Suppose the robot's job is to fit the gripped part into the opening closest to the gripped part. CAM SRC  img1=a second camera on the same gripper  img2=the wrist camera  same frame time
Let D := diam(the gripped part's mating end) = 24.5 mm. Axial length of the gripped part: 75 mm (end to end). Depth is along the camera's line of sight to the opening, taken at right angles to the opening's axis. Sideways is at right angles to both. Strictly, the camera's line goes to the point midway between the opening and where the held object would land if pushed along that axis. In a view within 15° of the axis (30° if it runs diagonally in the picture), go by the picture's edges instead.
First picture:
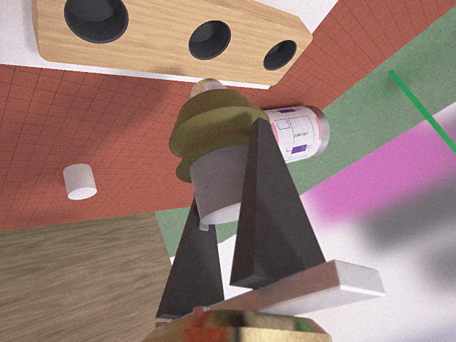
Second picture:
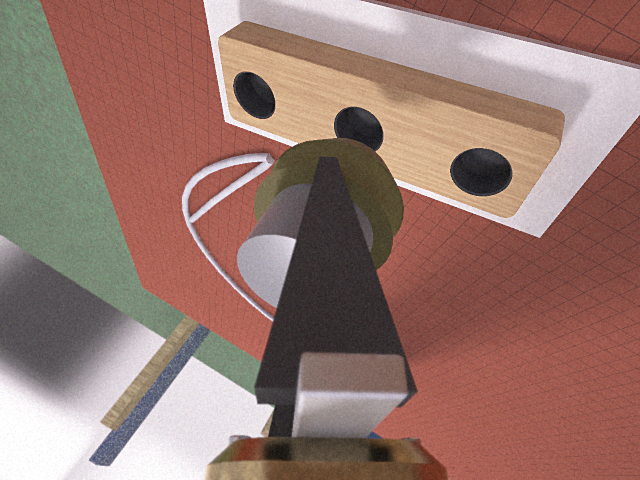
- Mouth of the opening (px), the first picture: (210,41)
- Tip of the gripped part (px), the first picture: (206,88)
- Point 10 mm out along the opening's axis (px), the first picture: (216,52)
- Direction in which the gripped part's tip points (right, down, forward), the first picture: [-0.25, -0.91, 0.34]
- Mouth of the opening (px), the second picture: (358,131)
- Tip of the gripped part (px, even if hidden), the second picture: (356,159)
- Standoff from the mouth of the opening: 32 mm
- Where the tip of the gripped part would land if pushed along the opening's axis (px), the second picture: (381,123)
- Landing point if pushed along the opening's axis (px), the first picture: (188,50)
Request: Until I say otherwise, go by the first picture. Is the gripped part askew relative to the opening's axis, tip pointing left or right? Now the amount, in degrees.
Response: 9° right
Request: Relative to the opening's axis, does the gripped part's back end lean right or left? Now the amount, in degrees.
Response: 9° left
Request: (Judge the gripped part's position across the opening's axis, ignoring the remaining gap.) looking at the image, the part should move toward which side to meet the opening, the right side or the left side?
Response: the right side
